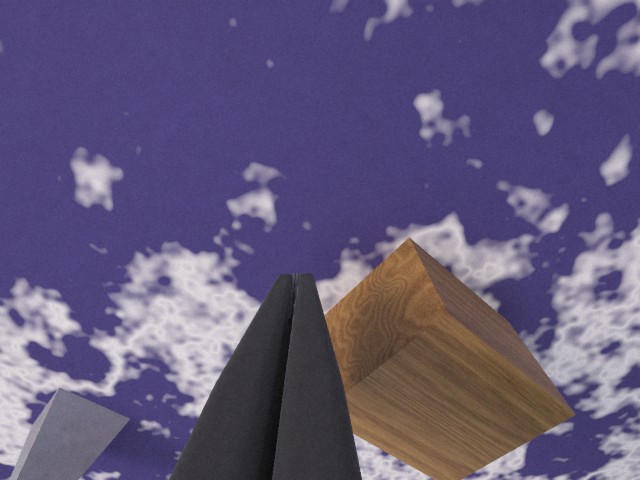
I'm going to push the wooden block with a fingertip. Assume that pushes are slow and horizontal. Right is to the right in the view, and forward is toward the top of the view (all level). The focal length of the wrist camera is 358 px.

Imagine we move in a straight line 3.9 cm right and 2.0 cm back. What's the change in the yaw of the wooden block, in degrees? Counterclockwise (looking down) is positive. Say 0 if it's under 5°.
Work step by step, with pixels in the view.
The push goes from [297, 299] to [429, 353].
In the view, it goes mostly right.
The center of mass is at [428, 361]. Projected to the push's height, it's at [437, 386].
The push's line passes above the center of mass.
Pushing right, above the center of mass, turns it clockwise.
Answer: -8

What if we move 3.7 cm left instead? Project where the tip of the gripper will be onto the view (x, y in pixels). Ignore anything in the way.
[162, 300]

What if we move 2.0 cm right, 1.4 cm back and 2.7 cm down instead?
[357, 285]

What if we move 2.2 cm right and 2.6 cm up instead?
[398, 373]
